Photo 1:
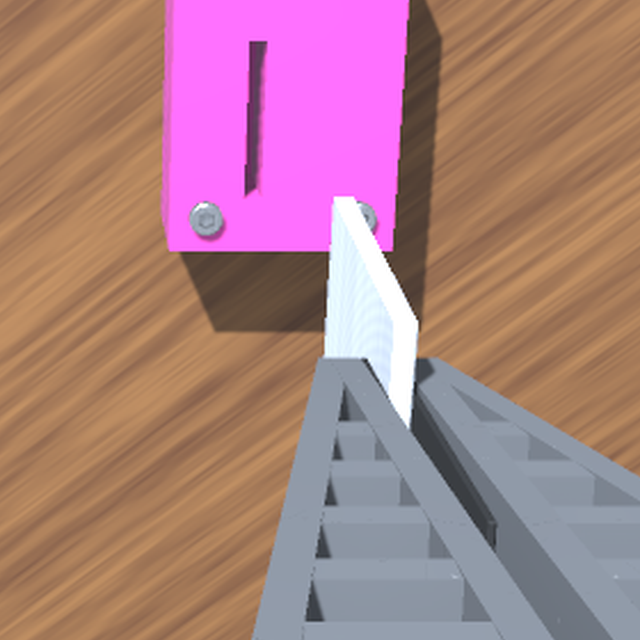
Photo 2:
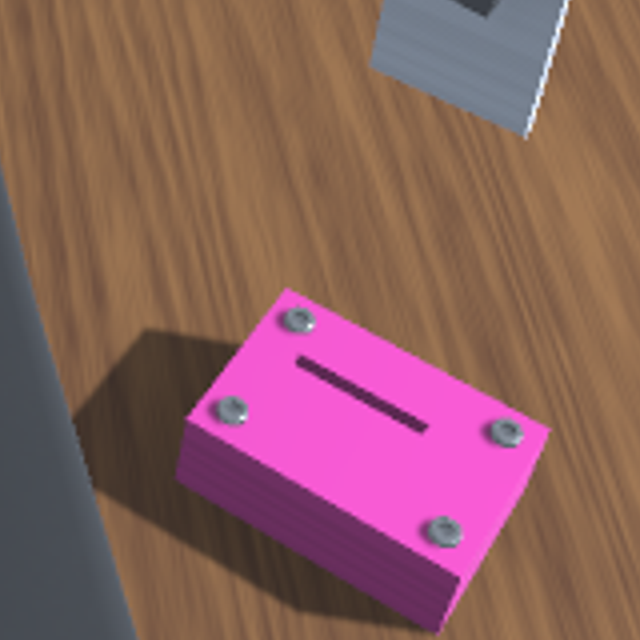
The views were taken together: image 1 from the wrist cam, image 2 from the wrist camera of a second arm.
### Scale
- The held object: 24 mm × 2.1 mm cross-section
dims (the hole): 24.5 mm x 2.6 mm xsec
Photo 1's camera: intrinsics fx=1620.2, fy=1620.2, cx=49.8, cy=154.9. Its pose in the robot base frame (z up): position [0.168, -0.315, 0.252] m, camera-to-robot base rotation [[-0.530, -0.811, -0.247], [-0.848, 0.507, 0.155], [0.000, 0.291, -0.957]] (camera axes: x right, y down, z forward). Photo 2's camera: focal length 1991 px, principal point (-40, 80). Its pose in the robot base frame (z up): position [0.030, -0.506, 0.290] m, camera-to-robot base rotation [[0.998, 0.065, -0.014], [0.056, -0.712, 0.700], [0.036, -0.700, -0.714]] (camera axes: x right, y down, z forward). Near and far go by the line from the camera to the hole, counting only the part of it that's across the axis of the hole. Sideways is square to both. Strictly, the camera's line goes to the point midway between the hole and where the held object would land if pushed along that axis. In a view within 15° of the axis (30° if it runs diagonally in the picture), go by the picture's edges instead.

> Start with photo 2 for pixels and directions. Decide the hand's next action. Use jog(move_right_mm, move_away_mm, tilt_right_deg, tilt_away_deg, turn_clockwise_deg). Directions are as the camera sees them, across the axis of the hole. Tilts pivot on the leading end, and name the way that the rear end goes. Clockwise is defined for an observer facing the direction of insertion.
jog(0.1, 0.1, 2, 0, 0)
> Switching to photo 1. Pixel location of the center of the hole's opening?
(255, 121)
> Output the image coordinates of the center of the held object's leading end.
(336, 301)
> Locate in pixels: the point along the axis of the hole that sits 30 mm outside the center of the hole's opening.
(282, 182)
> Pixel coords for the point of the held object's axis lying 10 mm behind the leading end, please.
(353, 341)
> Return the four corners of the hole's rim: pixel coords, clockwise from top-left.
(249, 41), (267, 41), (261, 198), (243, 198)
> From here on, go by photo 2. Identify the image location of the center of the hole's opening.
(359, 393)
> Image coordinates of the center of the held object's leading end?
(448, 98)
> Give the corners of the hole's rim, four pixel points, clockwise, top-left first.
(298, 353), (429, 424), (422, 435), (291, 363)
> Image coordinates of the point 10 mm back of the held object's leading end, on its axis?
(461, 47)
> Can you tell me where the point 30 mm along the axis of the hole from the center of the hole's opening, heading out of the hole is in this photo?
(393, 281)
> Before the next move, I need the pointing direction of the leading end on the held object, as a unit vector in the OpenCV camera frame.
[-0.01, 0.71, 0.70]
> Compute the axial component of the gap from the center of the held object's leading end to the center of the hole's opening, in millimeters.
71.3
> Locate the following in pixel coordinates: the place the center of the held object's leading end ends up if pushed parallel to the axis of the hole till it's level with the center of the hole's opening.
(358, 393)
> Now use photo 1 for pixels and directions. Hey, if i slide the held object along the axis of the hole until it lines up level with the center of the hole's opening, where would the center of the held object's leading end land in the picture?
(256, 121)
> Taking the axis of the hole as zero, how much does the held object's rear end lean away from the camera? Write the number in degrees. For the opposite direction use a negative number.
+2
